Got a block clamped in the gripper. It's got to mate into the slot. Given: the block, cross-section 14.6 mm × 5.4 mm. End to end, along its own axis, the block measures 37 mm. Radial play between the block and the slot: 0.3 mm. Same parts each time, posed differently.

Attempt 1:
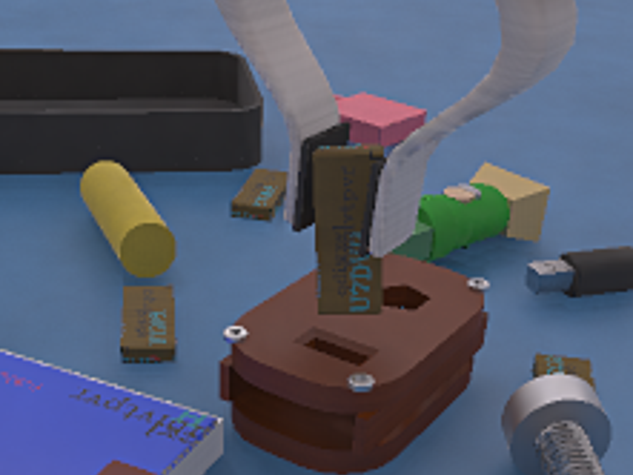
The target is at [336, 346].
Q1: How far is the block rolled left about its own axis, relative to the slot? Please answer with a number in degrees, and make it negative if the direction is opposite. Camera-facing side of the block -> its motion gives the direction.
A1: -30
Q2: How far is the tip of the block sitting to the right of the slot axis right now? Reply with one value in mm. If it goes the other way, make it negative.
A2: 2.5
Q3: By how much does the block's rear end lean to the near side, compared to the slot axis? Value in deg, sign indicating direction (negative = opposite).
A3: -2
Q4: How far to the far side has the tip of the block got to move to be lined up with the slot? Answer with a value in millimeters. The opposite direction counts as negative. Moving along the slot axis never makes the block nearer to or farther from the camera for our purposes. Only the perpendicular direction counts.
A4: -4.6

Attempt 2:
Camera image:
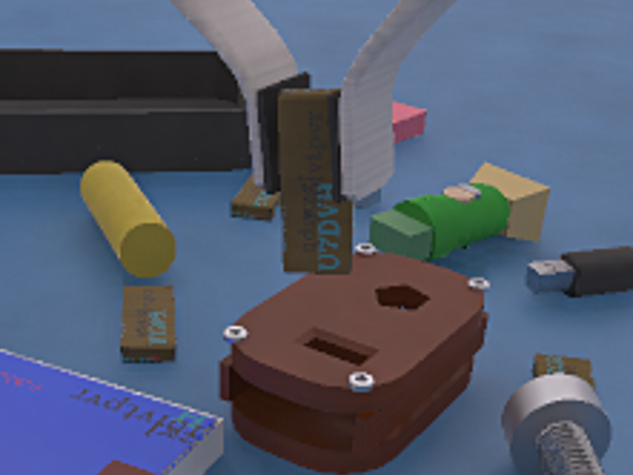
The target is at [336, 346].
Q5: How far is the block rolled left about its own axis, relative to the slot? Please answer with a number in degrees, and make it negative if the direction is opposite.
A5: -28
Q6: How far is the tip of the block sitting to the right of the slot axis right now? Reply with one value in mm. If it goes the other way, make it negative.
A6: -5.2
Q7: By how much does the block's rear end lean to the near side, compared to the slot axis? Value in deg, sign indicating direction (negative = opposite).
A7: -1
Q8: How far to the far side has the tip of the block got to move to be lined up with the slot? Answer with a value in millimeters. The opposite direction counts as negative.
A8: 2.7

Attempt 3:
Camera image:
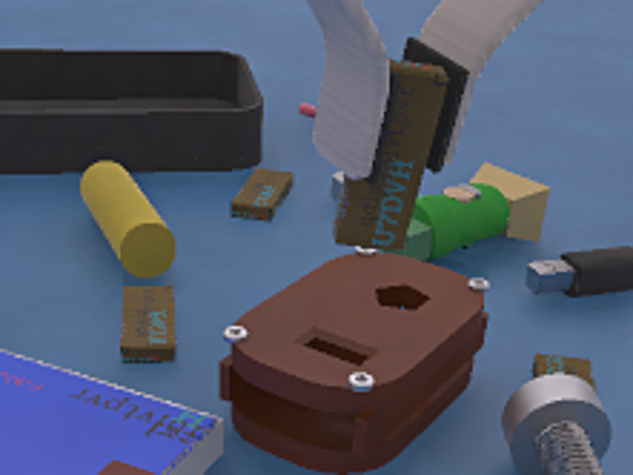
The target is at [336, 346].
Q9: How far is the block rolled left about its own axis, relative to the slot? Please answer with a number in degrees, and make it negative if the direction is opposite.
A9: -39
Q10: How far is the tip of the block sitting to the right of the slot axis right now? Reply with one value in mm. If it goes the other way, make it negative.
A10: 4.8
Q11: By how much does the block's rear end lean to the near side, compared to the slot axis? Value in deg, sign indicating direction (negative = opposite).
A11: 4
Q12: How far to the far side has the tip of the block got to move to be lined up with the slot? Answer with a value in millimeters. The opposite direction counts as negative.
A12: 2.5

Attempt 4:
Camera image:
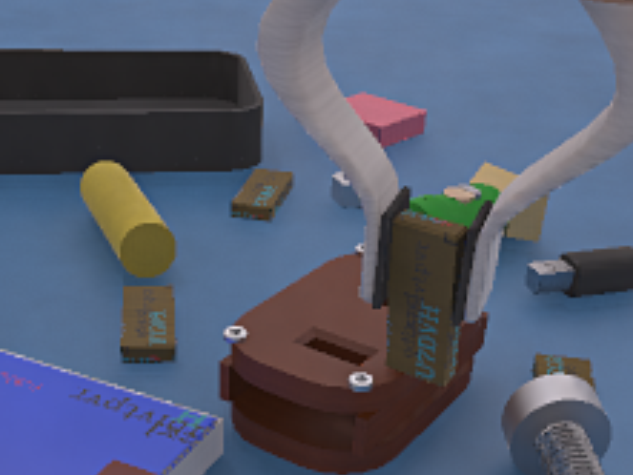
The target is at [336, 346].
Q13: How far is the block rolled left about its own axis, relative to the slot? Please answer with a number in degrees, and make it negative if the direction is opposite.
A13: 0
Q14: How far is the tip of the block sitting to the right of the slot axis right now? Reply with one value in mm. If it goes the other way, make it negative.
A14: 19.7
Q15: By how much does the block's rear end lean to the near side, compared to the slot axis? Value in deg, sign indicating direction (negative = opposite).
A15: 7
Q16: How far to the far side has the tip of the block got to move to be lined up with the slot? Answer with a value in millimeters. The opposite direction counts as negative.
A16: 9.0

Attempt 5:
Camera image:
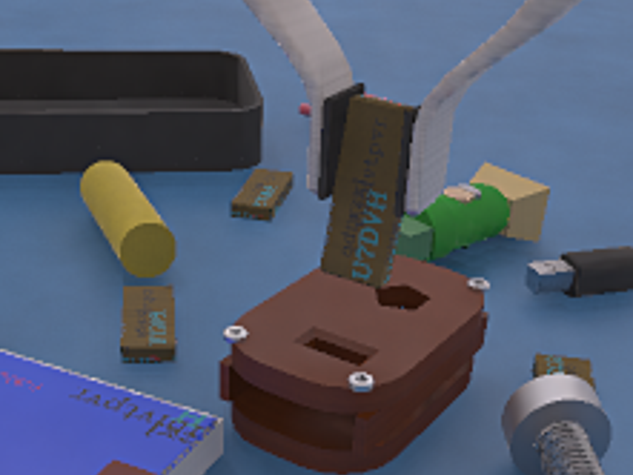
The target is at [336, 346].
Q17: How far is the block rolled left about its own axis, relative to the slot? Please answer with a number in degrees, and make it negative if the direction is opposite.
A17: -6
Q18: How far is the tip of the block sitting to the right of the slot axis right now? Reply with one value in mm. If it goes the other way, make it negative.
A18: 2.7
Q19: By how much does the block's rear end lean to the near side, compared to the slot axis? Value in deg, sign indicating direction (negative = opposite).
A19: -9

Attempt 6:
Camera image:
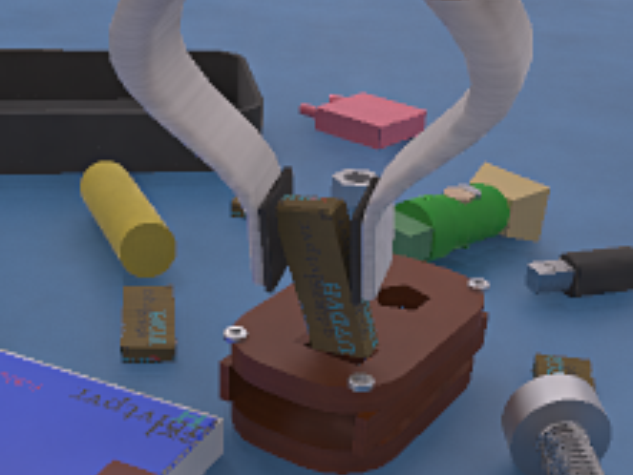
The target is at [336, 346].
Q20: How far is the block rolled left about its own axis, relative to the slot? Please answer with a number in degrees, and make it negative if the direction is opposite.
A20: 0
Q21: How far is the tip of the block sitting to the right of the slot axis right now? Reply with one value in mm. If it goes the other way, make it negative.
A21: 2.4
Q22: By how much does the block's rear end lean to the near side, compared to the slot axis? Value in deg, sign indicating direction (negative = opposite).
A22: 7
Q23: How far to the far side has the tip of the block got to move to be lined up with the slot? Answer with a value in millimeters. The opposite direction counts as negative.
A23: 5.3

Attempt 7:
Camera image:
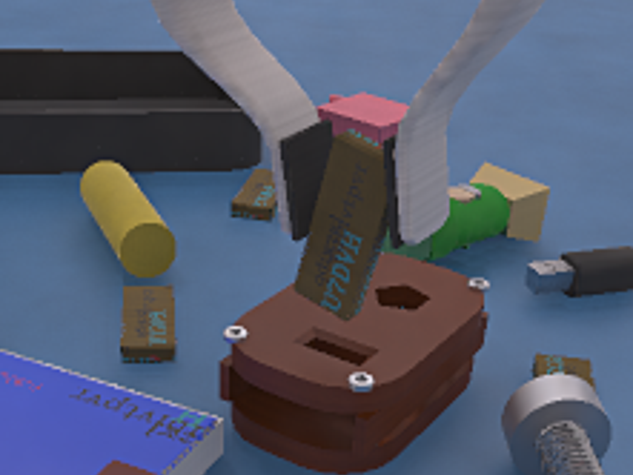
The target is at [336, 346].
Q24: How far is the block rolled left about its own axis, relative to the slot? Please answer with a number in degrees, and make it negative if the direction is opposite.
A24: 0
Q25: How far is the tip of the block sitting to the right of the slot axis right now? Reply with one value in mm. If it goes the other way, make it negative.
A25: -3.1
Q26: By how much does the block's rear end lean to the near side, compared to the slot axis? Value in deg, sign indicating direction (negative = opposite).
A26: 6
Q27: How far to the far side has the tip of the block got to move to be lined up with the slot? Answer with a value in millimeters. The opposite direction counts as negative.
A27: 4.9

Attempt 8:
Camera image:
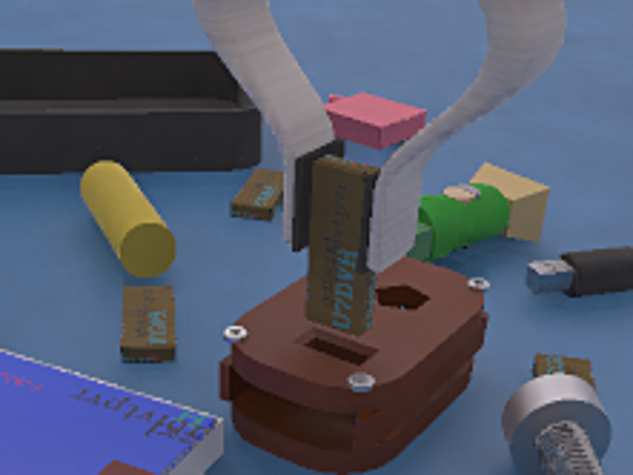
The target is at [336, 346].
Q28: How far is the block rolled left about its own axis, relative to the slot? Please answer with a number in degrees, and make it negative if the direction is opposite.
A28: 0
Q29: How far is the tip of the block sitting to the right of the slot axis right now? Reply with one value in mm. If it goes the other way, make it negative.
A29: 0.0
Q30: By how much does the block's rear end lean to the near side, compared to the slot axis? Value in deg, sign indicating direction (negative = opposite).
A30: 0
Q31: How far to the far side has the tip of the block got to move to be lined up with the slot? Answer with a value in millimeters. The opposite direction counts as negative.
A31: 0.0
